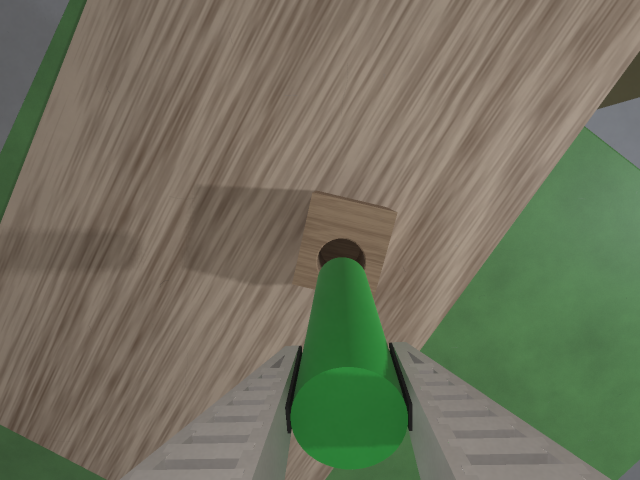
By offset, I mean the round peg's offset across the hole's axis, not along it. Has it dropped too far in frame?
Yes
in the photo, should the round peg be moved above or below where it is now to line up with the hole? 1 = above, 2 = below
1
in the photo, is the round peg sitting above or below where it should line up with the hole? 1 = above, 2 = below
2
